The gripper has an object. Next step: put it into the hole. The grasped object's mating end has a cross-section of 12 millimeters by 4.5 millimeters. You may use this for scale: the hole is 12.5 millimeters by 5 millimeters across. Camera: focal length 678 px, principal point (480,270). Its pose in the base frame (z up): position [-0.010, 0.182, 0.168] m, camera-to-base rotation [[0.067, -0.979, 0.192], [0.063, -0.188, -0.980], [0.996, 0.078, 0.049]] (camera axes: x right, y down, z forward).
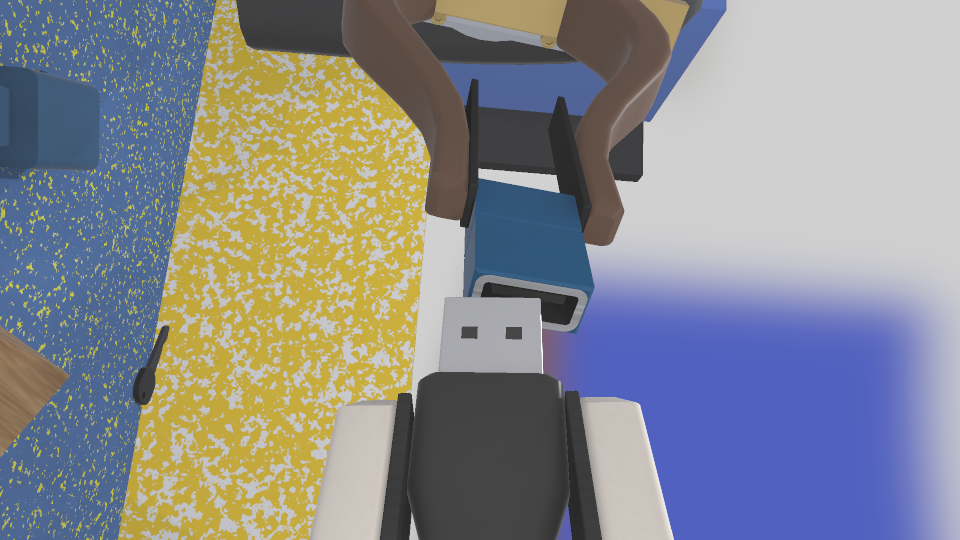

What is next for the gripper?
Tilt the object's rear end 2.7 degrees right and 10.9 degrees to the near side, pivoting on its leading end. Twist it 13.0 degrees clockwise, as seen from its rear end. Move the object 4.5 mm right and 1.0 mm to the far side. Then slide it straight in.
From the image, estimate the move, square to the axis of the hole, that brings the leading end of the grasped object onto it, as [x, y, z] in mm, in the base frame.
[-0.1, -0.2, 4.6]
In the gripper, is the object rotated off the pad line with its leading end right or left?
right
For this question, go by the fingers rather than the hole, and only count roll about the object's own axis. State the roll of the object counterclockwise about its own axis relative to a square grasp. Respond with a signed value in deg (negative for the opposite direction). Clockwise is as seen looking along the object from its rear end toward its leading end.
0.2
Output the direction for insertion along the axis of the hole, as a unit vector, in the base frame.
[0.74, -0.67, -0.01]
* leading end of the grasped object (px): (492,307)
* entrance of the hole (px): (527,304)
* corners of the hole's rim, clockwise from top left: (484,281), (579,297), (568,325), (476,310)
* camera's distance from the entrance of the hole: 8.8 cm
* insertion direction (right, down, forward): [0.00, -0.60, 0.80]
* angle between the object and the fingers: 11.2 degrees
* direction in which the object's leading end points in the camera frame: [0.03, -0.74, 0.67]
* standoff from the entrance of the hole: 1.5 mm
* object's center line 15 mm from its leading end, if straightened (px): (495,395)
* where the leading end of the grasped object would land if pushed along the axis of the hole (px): (492,300)
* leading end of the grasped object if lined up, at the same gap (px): (528,311)
